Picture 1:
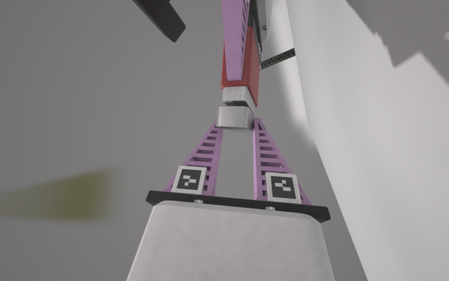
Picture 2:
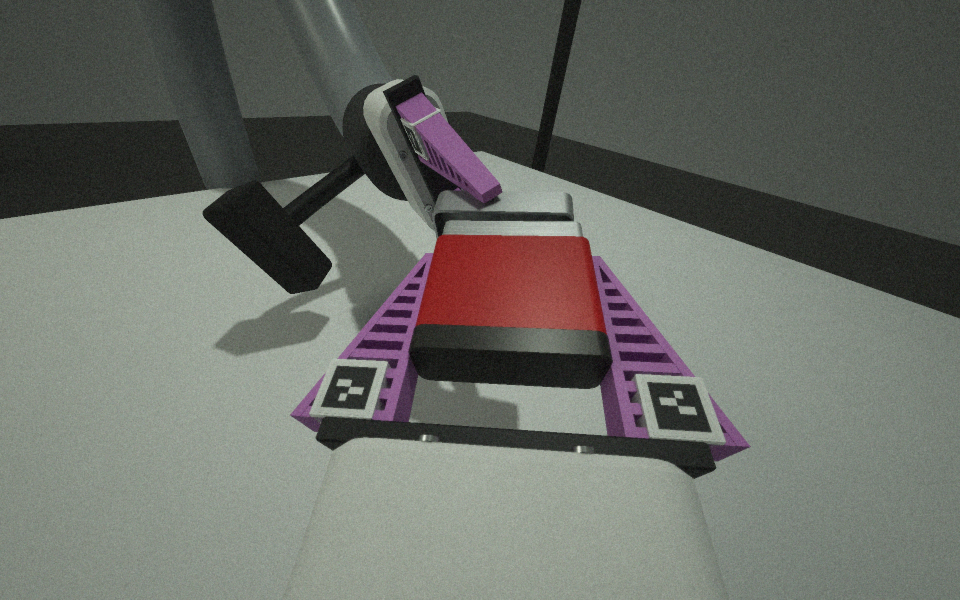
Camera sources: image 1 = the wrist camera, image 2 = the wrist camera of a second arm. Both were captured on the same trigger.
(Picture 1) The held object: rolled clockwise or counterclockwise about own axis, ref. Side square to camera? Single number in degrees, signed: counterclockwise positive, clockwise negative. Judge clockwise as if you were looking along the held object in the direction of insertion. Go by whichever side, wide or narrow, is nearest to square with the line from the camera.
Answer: 13

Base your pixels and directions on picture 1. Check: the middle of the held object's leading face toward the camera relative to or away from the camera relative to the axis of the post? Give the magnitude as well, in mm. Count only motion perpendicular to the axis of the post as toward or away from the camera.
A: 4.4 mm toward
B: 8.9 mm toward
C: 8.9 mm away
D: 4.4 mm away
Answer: A

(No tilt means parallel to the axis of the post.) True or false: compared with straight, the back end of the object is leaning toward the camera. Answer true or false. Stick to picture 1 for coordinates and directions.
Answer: false

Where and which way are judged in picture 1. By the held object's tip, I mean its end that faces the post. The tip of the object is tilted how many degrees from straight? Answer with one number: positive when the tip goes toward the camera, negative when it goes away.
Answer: +3°

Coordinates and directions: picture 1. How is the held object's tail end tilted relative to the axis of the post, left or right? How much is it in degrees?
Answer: Left, 1 deg

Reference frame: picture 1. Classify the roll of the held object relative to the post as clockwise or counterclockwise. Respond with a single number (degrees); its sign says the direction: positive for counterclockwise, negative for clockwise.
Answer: -1

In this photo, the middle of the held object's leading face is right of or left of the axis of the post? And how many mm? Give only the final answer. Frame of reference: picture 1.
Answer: Left, 0.6 mm

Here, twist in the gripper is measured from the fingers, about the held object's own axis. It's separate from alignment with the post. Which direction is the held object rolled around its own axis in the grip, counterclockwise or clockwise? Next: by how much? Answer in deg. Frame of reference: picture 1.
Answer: Counterclockwise, 13 deg

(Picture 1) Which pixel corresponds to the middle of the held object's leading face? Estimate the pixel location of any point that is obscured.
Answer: (240, 114)

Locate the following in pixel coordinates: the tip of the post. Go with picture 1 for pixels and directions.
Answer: (241, 110)

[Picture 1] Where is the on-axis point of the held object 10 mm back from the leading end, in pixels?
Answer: (239, 125)

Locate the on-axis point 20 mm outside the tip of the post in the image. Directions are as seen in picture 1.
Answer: (239, 133)

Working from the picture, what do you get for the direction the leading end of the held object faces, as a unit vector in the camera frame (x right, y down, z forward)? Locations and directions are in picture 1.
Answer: [0.08, -1.00, -0.01]

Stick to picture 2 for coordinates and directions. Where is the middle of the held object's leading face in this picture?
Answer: (501, 232)

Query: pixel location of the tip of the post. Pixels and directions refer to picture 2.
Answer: (511, 238)

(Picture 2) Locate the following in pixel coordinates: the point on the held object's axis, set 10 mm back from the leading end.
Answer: (503, 217)

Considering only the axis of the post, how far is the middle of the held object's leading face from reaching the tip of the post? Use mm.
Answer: 4.1 mm

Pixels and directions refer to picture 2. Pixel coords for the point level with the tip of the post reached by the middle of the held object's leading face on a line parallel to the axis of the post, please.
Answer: (500, 239)

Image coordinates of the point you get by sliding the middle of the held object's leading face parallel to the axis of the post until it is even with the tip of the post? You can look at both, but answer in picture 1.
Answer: (240, 109)
